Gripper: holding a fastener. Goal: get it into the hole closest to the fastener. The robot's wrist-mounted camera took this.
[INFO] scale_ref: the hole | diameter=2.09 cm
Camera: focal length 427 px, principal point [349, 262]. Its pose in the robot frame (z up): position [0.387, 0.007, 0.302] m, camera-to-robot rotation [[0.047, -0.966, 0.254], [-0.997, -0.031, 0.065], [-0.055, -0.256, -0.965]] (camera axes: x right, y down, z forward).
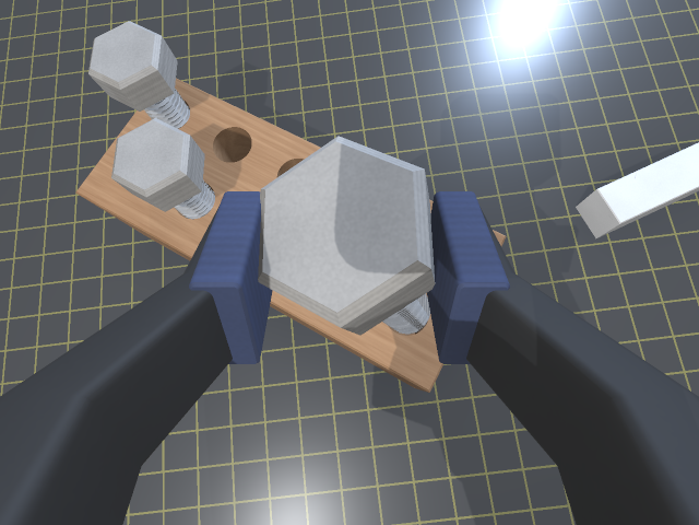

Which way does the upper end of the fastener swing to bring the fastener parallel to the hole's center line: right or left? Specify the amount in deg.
10.5 deg right
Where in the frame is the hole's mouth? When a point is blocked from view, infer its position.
[406, 312]
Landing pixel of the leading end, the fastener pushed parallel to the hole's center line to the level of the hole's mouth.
[404, 315]
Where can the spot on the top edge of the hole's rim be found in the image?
[405, 290]
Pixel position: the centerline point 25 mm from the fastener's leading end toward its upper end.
[399, 301]
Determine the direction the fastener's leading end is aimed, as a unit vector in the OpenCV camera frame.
[0.24, 0.24, 0.94]
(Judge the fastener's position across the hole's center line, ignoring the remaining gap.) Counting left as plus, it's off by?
1 mm
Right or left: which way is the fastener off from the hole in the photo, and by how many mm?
Left, 1 mm
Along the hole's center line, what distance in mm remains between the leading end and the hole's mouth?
Can't tell exactly when looking along the axis: probably 1 to 22 mm. A side view would help.
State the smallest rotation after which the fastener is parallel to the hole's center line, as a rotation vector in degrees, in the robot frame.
[10, 1, 0]
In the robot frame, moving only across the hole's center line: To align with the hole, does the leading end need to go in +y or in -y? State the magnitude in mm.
1 mm -y
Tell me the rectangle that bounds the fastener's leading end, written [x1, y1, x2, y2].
[386, 289, 428, 332]
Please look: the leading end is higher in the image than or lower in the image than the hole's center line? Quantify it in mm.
1 mm lower
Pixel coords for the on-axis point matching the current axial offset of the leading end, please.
[409, 307]
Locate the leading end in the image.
[407, 310]
